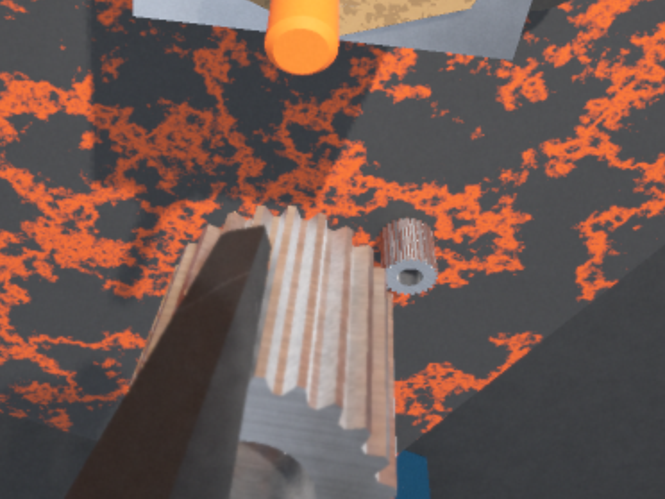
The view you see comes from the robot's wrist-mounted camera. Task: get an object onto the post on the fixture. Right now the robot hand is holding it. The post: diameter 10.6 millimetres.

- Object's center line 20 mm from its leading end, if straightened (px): [267, 486]
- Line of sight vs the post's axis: 37°
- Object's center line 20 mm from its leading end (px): [254, 454]
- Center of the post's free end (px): [301, 51]
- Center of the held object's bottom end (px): [281, 300]

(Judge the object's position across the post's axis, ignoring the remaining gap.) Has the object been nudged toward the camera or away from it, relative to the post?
Away from it

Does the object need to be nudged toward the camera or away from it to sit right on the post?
Toward it
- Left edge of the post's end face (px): [273, 49]
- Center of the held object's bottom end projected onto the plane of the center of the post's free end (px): [293, 135]

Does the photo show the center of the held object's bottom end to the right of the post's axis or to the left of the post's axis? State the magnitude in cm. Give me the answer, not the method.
0.0 cm
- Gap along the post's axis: 2.8 cm

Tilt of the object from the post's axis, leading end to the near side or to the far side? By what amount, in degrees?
Far side, 13°

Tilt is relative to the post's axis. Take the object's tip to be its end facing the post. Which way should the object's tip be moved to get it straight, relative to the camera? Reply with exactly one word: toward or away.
toward

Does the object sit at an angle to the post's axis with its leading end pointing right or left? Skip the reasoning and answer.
Right

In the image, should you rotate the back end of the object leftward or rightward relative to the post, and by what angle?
Rightward, 4°
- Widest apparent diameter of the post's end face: 56 px
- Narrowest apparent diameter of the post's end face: 45 px
